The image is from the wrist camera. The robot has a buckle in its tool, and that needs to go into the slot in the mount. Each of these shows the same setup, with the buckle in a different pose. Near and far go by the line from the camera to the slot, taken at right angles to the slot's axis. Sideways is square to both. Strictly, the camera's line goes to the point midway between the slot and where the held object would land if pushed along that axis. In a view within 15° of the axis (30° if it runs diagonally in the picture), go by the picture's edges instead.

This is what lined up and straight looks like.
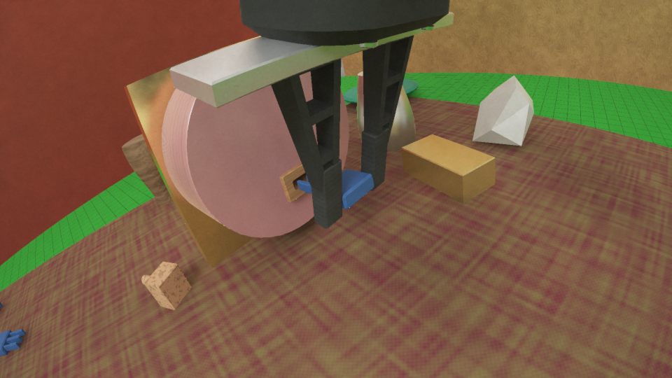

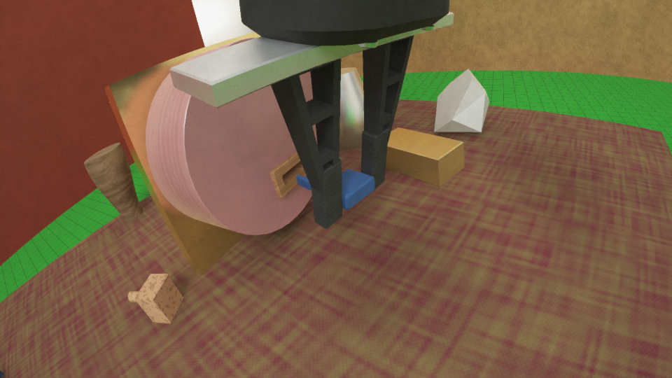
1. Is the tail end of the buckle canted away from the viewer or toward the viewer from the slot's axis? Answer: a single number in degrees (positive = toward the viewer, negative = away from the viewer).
6

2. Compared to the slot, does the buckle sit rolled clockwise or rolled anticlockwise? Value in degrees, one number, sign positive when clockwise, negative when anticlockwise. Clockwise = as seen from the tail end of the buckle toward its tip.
3

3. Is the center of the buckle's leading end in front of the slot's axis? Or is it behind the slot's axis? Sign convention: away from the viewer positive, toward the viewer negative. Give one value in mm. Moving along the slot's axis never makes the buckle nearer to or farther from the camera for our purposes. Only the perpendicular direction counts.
0

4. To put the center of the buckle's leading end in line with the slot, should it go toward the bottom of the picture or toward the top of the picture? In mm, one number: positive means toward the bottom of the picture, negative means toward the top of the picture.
0

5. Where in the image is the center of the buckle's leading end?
(307, 173)

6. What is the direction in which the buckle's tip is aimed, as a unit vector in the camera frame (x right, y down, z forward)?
[-0.75, -0.28, 0.61]

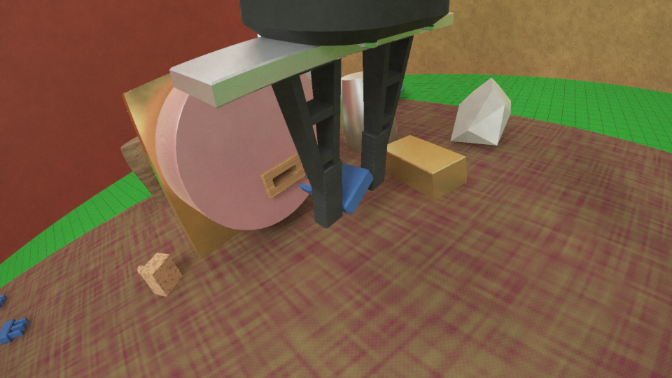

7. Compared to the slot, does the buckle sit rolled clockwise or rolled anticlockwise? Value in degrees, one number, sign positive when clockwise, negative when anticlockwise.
-27

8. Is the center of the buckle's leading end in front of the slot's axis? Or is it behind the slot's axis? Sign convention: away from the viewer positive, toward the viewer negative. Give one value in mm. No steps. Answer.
-2

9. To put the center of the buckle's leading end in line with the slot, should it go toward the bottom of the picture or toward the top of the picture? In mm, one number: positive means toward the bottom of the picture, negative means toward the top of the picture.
3

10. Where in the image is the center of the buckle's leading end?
(309, 176)

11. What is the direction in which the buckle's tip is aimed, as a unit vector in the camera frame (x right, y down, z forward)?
[-0.71, -0.23, 0.67]

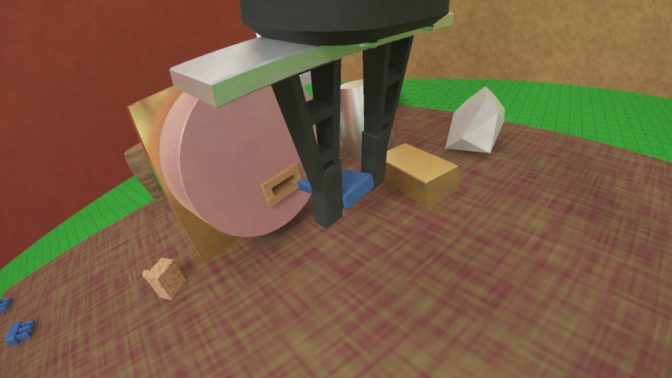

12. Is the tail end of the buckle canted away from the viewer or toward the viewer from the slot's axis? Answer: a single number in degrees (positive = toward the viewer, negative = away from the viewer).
0

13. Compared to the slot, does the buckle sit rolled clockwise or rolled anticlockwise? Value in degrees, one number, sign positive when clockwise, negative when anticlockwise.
0

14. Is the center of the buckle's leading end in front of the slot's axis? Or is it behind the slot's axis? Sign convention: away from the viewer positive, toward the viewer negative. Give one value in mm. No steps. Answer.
-8

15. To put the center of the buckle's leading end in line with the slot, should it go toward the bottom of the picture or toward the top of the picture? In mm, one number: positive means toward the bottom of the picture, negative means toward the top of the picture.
7

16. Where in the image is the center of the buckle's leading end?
(308, 178)

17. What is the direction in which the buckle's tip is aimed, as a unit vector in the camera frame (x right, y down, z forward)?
[-0.72, -0.19, 0.67]

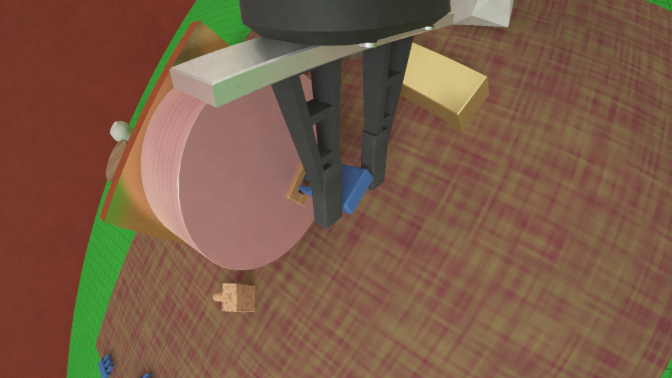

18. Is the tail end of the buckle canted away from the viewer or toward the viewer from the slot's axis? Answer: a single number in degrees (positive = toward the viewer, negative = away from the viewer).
10

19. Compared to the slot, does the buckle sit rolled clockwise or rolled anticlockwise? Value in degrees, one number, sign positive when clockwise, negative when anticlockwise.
14

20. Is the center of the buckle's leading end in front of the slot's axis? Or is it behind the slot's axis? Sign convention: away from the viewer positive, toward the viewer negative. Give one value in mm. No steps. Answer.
0

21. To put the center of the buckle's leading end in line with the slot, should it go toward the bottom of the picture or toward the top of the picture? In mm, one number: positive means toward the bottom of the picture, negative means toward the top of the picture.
0

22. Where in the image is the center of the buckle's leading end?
(308, 178)

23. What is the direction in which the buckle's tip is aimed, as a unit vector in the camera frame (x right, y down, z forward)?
[-0.72, -0.19, 0.67]

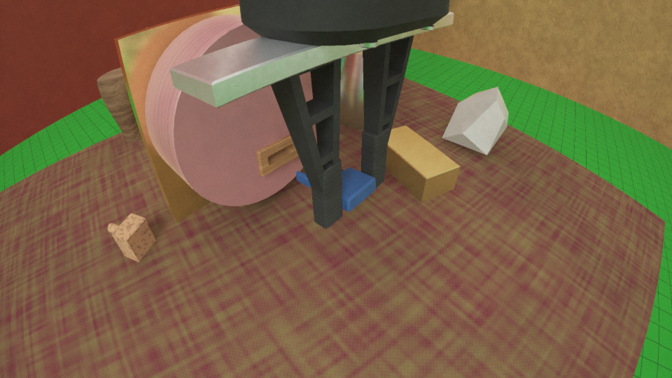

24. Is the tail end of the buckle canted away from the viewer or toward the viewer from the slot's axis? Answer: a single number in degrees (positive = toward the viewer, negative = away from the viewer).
1

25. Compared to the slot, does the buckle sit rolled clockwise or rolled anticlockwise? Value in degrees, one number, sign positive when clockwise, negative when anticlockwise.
0

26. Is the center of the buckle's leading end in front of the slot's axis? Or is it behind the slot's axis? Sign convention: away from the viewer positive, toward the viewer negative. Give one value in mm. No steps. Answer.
0

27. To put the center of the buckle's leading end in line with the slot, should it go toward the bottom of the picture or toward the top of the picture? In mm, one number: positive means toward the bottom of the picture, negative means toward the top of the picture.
0

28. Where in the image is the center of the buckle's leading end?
(307, 169)

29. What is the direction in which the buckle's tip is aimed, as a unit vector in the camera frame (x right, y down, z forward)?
[-0.77, -0.36, 0.53]

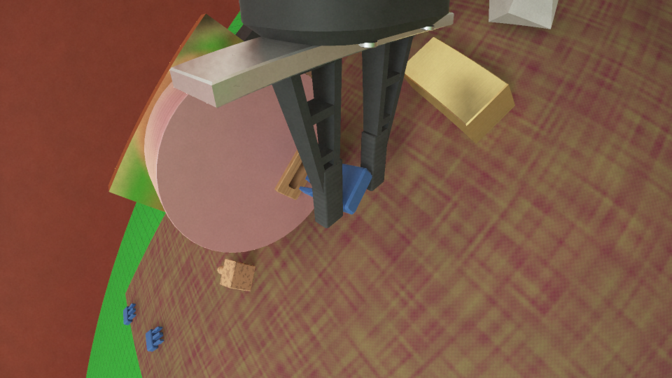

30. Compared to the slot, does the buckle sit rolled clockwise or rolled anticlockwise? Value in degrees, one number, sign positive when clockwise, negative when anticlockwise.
9

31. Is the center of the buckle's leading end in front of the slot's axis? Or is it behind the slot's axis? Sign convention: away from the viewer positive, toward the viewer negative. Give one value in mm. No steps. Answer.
4

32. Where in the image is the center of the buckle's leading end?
(308, 178)

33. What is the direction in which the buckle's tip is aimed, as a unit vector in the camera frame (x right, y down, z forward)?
[-0.72, -0.19, 0.67]

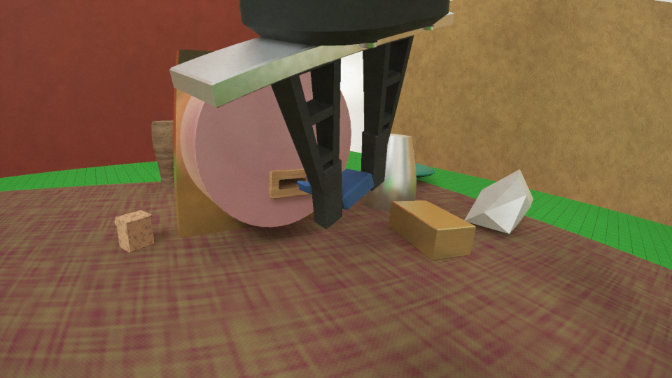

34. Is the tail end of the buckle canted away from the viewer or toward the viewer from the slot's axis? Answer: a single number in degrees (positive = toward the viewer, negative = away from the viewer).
-7

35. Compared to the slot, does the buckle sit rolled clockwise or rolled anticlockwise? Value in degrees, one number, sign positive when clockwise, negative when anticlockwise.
-25

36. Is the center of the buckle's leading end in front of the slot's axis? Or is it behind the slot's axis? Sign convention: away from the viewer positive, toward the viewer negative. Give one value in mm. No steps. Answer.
-3

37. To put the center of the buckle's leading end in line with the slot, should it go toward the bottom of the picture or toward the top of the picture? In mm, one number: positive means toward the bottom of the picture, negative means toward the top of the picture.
6

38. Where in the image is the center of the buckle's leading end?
(308, 178)

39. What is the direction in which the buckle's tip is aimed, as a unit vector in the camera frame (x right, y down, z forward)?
[-0.72, -0.19, 0.67]
